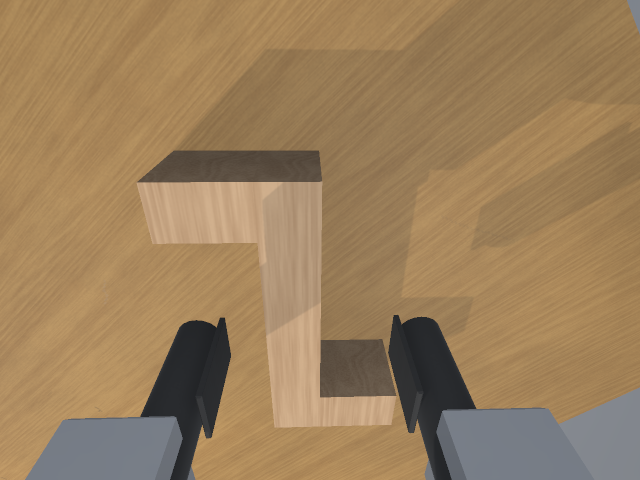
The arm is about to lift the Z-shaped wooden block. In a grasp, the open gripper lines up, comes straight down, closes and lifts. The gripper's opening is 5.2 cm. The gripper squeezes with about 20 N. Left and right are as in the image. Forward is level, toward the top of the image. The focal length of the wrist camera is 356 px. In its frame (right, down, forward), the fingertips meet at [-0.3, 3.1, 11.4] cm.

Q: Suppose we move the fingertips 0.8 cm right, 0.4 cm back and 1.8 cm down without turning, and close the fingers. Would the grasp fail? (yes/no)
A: no
